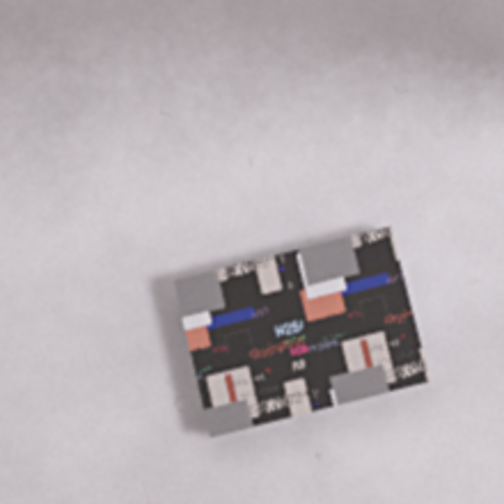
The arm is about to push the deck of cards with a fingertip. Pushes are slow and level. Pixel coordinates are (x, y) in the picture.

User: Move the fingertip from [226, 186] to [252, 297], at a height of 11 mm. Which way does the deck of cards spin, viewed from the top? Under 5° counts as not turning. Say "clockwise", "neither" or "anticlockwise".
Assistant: anticlockwise
